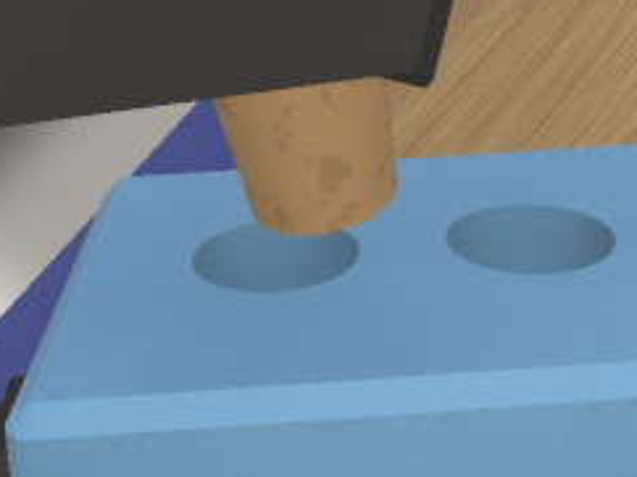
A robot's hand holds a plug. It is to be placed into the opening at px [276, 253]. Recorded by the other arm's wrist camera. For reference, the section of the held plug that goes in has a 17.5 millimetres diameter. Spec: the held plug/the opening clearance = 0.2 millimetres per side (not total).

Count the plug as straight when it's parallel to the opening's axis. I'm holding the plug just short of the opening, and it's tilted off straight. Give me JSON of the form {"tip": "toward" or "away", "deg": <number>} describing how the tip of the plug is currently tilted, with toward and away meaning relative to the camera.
{"tip": "away", "deg": 7.6}
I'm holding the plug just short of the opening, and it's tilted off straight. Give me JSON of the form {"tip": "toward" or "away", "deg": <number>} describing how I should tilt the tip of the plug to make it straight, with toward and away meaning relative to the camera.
{"tip": "toward", "deg": 7.6}
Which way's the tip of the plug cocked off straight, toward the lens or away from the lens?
Away
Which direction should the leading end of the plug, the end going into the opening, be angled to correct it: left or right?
left
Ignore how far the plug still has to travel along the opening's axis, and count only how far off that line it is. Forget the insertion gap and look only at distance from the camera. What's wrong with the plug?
Too close to the camera.
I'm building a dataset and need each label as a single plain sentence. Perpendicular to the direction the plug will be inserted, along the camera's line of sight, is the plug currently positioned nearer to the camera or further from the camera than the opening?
It is positioned nearer to the camera.
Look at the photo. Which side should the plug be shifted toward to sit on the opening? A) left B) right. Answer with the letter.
A
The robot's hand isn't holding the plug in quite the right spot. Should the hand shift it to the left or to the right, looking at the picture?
It should shift it to the left.
